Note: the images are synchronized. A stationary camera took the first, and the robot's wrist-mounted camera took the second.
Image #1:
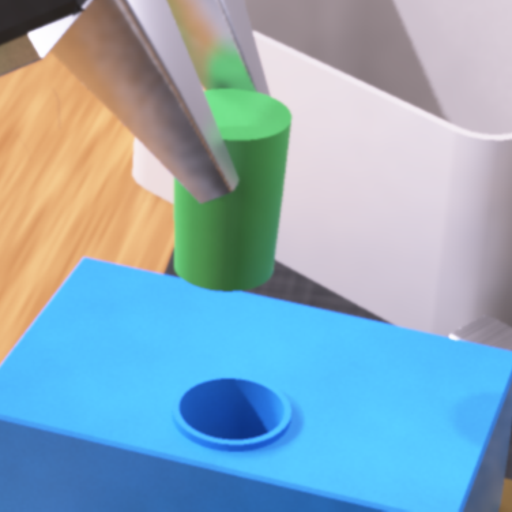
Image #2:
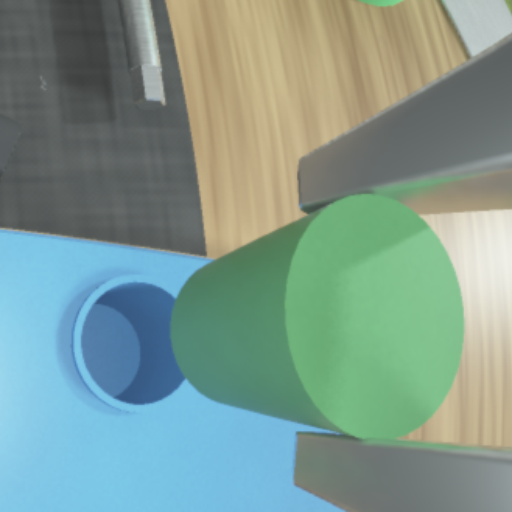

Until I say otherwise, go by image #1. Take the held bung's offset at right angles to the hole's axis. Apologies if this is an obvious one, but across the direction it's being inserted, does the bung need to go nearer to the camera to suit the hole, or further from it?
nearer
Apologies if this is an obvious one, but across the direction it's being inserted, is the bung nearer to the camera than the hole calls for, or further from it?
further
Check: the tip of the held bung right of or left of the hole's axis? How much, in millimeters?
3.9 mm left
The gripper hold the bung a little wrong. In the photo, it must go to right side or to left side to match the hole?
Right side
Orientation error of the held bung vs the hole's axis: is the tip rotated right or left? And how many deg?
0°
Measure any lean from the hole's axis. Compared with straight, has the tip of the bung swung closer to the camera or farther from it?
closer
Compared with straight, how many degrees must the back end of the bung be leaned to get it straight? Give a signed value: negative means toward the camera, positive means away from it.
-2°
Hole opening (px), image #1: [231, 408]
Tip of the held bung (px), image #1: [223, 266]
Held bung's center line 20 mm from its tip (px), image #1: [229, 182]
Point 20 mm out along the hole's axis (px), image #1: [237, 330]
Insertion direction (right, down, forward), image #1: [-0.10, 0.90, 0.42]
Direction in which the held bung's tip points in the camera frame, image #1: [-0.09, 0.92, 0.39]
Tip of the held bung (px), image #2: [236, 331]
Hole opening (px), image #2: [139, 343]
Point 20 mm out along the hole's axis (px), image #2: [175, 335]
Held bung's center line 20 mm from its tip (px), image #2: [306, 324]
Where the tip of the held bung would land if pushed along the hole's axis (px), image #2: [159, 345]
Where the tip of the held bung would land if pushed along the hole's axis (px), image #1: [214, 404]
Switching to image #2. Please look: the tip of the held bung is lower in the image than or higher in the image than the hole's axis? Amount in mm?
1.3 mm lower
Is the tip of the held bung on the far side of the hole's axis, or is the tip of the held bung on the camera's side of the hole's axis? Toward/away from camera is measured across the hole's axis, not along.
Far side
